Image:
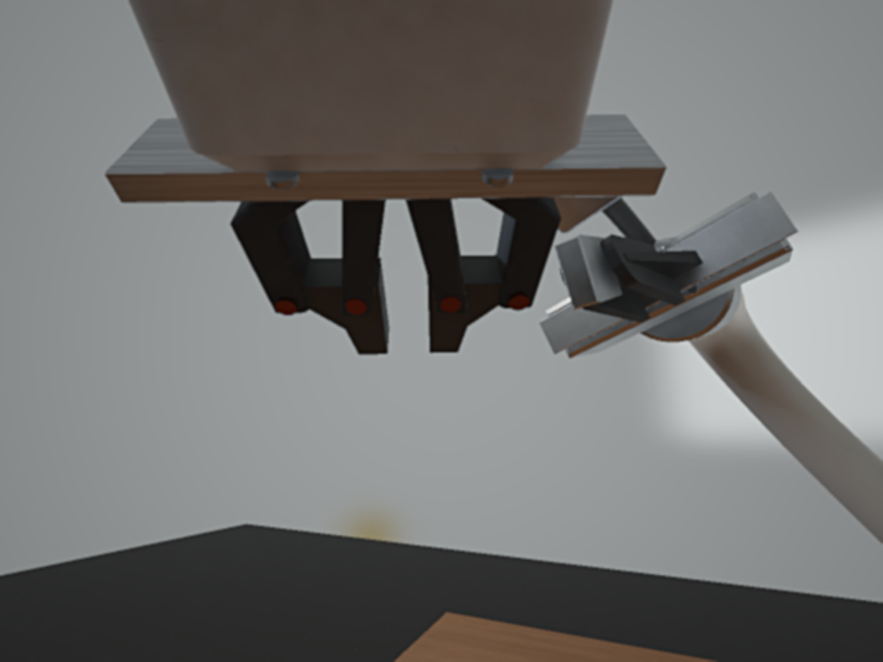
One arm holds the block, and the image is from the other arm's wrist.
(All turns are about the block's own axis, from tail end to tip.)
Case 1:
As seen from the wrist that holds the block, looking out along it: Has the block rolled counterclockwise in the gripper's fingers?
yes
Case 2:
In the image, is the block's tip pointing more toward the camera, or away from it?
toward
